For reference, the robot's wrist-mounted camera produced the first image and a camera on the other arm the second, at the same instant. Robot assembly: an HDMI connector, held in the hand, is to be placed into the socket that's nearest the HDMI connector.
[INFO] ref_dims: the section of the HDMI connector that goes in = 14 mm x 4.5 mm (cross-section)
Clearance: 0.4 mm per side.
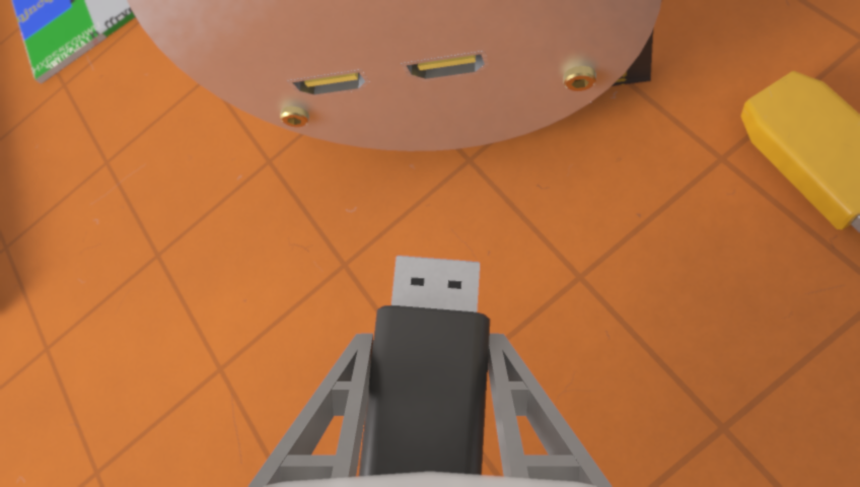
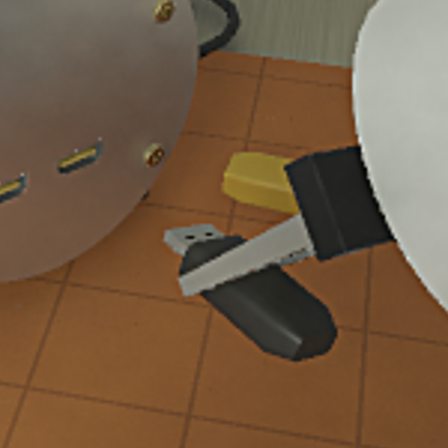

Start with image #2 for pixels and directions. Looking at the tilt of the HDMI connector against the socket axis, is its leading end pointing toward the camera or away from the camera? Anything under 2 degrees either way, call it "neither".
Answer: neither
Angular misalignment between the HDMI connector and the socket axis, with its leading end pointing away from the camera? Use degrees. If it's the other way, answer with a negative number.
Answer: 1
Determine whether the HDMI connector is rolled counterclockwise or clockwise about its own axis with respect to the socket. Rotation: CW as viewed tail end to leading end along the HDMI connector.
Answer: Clockwise
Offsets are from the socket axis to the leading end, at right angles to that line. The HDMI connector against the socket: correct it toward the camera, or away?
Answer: away
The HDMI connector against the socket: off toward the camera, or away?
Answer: toward the camera
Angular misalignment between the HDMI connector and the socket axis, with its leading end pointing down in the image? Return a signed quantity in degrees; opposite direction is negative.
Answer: -3
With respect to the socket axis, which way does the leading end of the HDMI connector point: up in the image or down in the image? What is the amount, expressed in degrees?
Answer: Up, 3 degrees
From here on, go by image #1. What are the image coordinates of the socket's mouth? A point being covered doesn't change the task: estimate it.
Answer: x=446, y=67
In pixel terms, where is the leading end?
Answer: x=438, y=262
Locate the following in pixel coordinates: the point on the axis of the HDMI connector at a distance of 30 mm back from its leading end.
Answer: x=422, y=446
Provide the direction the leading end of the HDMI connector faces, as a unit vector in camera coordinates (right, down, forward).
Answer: [0.08, -0.95, 0.30]
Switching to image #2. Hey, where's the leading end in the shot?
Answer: x=185, y=234
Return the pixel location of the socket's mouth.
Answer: x=80, y=159
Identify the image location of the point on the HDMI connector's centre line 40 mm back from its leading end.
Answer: x=301, y=333
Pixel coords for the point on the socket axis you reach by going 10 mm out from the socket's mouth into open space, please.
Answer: x=105, y=177
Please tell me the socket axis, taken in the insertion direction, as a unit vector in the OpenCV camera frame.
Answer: [-0.62, -0.53, 0.58]
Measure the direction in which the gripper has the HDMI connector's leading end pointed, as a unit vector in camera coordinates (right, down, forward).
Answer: [-0.58, -0.57, 0.59]
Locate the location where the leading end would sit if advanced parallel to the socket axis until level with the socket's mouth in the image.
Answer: x=80, y=156
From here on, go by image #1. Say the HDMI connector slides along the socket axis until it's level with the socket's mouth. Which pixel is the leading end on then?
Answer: x=444, y=64
